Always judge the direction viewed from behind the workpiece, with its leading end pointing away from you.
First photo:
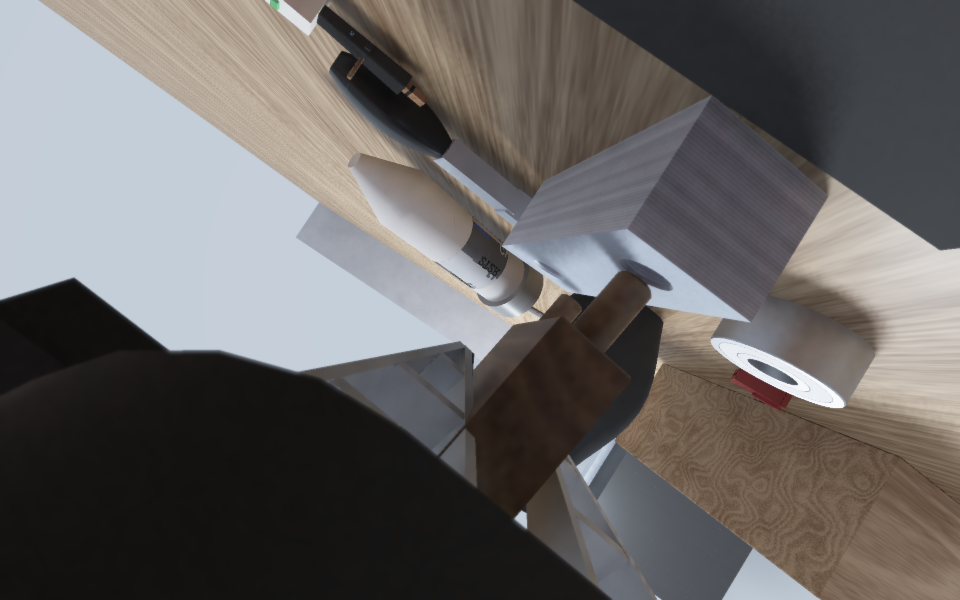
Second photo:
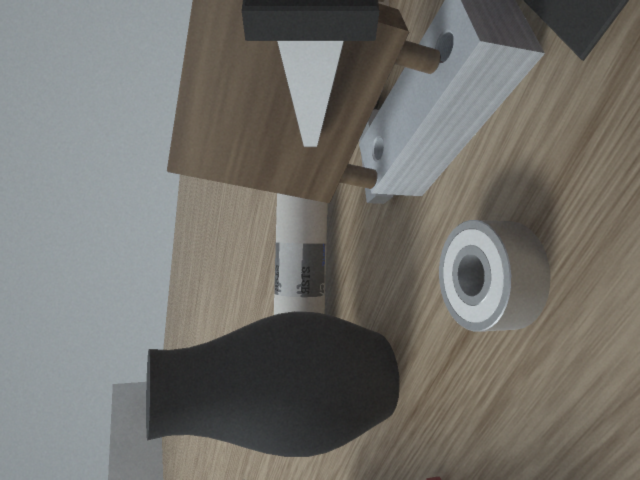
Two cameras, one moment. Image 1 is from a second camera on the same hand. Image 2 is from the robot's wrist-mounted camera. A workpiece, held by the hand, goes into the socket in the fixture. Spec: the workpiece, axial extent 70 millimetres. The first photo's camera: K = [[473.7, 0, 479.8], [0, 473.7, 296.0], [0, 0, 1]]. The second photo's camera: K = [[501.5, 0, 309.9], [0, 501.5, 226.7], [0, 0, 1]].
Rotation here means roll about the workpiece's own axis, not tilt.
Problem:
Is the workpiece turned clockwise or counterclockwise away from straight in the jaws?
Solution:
counterclockwise
